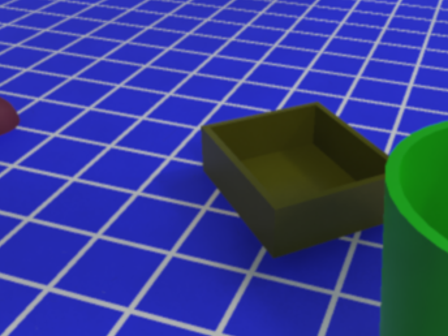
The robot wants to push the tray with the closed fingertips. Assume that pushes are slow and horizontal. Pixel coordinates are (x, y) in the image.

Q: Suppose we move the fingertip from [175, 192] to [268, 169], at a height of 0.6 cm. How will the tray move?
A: It slides, and turns clockwise by about 25° (seen from above).
